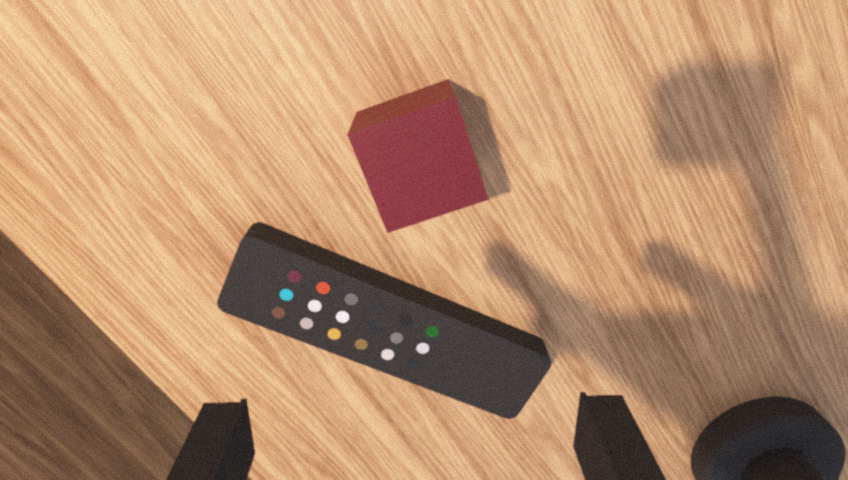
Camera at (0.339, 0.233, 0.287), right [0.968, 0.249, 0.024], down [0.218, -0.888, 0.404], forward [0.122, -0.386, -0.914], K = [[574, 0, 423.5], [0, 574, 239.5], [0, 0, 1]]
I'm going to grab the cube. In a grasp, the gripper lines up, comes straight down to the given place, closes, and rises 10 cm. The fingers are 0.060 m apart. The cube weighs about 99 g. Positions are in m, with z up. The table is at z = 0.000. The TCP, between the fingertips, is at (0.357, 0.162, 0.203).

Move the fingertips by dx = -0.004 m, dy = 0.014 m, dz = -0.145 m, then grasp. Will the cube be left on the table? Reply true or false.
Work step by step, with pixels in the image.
Open fingertips: (335, 147) and (484, 146)
Their height above the table: 0.059 m
Way in: clear.
Between the pads: nothing. They close 0.011 m short of it.
Answer: true
